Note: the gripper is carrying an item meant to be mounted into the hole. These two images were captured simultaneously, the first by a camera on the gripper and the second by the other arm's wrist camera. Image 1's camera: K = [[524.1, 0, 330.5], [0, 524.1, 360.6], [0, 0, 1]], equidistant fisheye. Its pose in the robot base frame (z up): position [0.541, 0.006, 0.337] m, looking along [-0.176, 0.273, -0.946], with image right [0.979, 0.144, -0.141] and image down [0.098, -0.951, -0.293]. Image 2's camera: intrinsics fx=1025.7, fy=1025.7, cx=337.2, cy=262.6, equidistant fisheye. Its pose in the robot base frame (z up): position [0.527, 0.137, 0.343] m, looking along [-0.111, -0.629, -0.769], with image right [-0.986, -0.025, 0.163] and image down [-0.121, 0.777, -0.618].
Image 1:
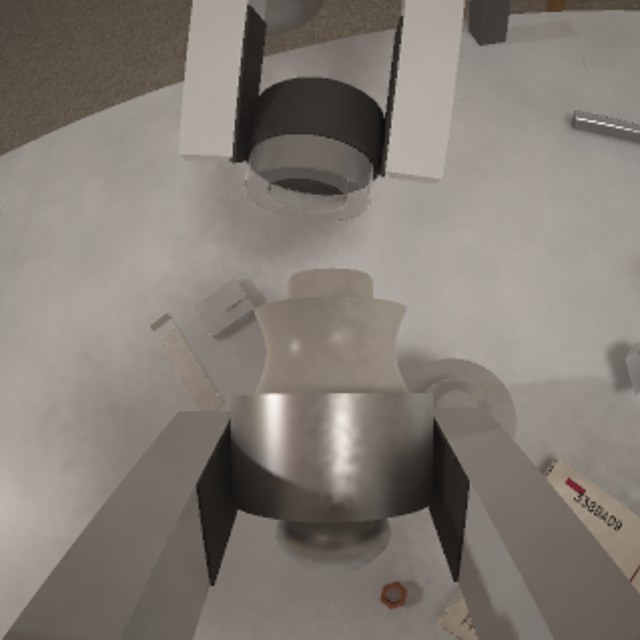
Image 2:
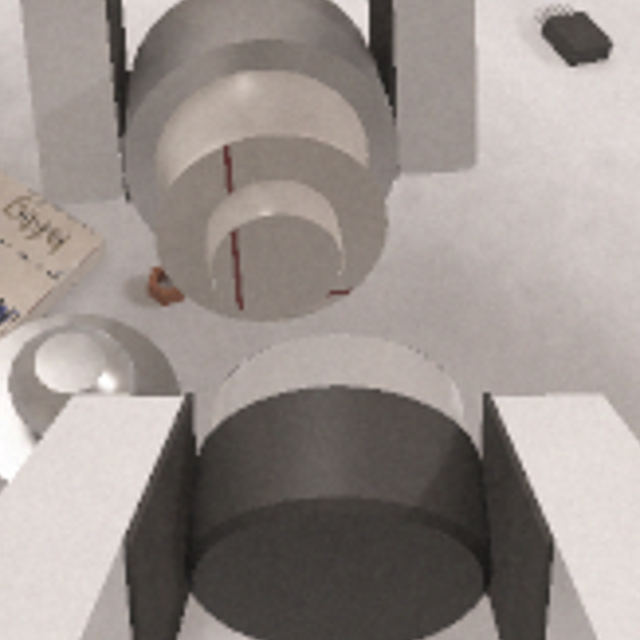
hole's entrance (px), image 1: [306, 197]
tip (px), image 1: [330, 278]
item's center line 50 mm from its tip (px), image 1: [333, 515]
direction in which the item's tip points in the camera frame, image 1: [-0.01, -1.00, 0.07]
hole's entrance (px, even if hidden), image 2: [338, 417]
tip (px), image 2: [276, 267]
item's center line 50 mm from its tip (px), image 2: [251, 82]
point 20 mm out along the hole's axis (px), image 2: [338, 300]
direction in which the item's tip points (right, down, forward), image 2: [0.13, 0.63, -0.77]
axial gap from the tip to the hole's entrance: 20.8 mm
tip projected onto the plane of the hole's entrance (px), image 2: [269, 388]
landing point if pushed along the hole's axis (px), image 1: [341, 191]

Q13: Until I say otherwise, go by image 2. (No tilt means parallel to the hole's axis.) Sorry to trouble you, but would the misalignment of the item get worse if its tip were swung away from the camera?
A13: No

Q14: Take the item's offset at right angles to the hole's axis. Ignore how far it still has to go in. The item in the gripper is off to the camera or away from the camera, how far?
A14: To the camera, 5.0 mm.

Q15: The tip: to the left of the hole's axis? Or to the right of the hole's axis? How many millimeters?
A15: left, 8.3 mm

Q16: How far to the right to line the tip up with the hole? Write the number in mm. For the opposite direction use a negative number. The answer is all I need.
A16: 8.3

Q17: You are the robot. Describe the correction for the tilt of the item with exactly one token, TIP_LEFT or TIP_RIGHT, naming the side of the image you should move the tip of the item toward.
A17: TIP_LEFT

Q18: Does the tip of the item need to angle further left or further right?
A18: Further left
